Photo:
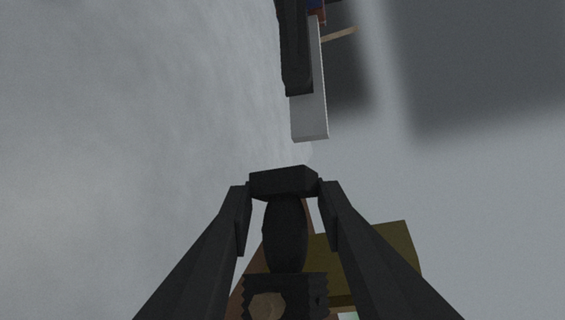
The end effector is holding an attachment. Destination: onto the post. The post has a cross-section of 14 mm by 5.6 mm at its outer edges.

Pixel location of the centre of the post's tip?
(310, 138)
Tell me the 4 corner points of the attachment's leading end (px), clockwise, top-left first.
(247, 172), (304, 163), (319, 173), (266, 180)
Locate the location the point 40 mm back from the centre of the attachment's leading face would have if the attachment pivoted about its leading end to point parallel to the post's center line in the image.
(288, 291)
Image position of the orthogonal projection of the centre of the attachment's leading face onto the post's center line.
(312, 173)
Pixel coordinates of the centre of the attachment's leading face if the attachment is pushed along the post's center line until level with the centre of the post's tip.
(282, 137)
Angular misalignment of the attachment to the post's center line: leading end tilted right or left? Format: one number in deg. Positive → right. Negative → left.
1
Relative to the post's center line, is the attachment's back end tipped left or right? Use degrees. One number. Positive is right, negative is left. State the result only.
-1
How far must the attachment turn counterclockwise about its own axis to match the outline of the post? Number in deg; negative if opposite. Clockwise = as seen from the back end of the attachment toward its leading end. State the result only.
-13
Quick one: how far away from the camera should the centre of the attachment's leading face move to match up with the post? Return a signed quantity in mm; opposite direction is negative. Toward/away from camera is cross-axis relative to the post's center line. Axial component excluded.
3
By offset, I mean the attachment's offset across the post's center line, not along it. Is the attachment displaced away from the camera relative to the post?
No
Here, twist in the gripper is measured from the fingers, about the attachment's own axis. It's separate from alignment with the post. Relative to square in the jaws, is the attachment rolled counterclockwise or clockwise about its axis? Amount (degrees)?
Counterclockwise, 26°
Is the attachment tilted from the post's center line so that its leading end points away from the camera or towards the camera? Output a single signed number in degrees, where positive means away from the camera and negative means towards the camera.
-1
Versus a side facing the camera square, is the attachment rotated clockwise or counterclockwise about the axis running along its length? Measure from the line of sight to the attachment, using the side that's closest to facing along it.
Counterclockwise
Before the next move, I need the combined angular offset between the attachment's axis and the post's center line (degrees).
1°
